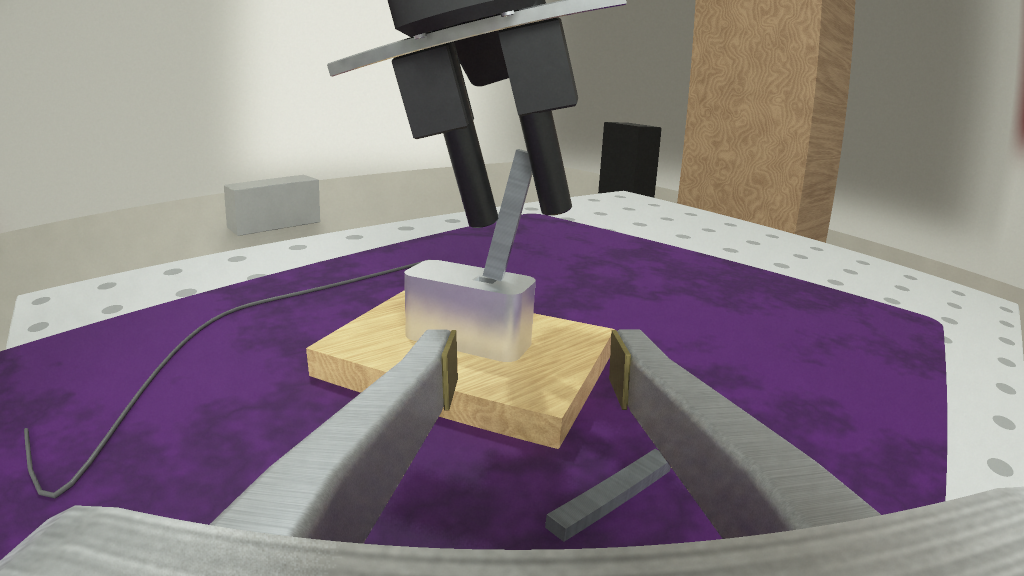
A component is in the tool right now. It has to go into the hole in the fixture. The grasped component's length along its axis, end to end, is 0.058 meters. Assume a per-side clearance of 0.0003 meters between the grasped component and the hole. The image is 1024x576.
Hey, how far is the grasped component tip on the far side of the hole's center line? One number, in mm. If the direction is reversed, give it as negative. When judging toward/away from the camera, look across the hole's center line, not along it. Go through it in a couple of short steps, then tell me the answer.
Lower end at (493, 276), hole at (485, 279)
Gap along the axis ≈ 2.3 mm
Pushed straight in, it lands at (493, 281)
Its miss has a component of 1.9 px nearer to the camera
Scale that way ≈ 0.73 px/mm
Offset = 1.9 / 0.73 = 2.6 mm
So: -2.6

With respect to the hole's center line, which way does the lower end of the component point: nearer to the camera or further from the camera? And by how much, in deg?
1° further

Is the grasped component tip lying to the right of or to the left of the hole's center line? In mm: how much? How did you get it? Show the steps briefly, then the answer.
Lower end at (493, 276), hole at (485, 279)
Gap along the axis ≈ 2.3 mm
Pushed straight in, it lands at (493, 281)
Its miss has a component of 7.7 px to the right
Scale that way ≈ 2.2 px/mm
Offset = 7.7 / 2.2 = 3.5 mm
So: 3.5 mm right

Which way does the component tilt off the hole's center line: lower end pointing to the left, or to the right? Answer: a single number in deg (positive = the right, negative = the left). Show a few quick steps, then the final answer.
Lower end at (493, 276)
50 mm back along its center line: (522, 170)
If it were straight, that would be at (498, 166)
The difference has a component of 24.0 px to the right
At about 2.34 px/mm, that's 24.0 / 2.34 = 10.3 mm
Its back end leans asin(10.3 / 50) = 12° that way, so its lower end points to the left
So: -12

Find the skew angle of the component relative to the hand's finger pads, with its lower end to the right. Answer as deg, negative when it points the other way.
-27

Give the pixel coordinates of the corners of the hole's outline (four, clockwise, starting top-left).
(473, 279), (479, 275), (497, 279), (491, 283)

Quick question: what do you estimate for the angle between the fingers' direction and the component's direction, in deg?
29

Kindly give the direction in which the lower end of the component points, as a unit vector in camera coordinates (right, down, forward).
[-0.26, 0.90, 0.34]

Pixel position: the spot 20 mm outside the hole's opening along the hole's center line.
(487, 237)

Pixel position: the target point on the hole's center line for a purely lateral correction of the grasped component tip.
(485, 274)

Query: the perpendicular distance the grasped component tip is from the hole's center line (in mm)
4.4
